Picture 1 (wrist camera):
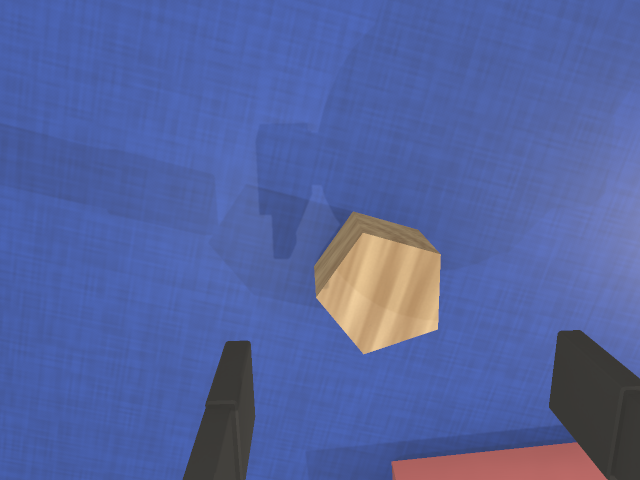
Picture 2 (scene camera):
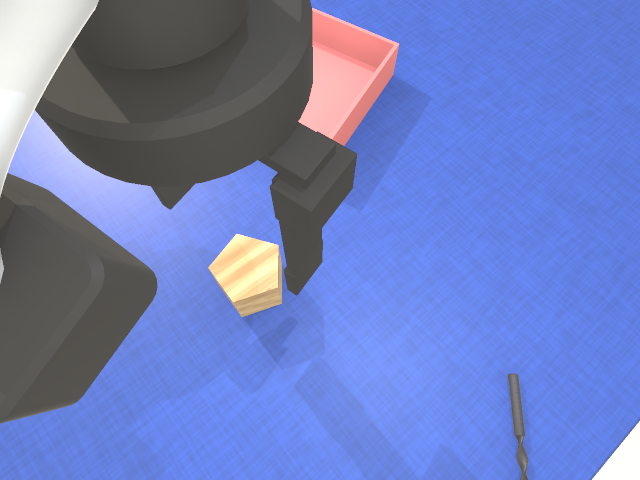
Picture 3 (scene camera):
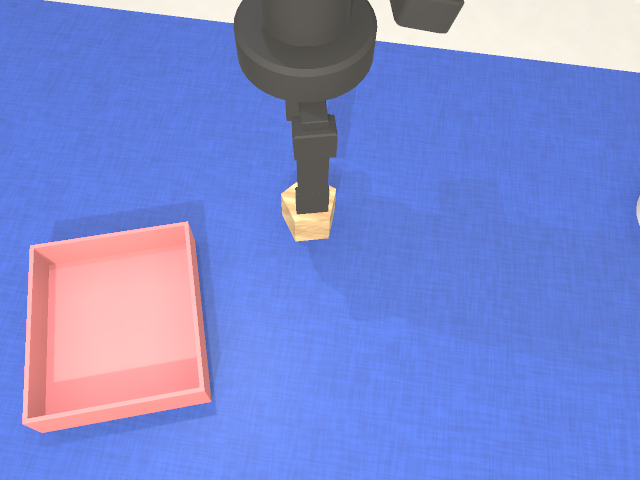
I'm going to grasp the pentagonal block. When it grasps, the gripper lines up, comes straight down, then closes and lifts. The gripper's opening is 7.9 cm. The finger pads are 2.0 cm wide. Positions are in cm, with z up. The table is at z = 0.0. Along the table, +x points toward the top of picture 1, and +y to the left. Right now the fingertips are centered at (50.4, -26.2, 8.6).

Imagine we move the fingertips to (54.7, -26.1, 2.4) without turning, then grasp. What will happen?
The fingers miss it, and close on air.
